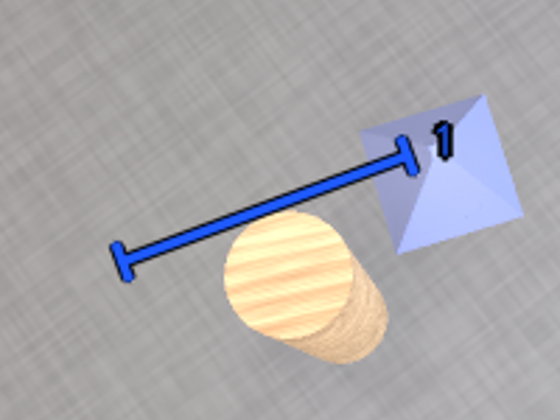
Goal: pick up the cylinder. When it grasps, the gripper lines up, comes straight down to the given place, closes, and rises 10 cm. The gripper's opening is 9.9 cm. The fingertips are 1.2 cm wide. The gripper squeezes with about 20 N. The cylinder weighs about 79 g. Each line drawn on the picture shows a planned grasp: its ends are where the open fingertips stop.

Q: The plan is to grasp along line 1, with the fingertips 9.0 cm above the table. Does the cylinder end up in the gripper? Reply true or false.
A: false
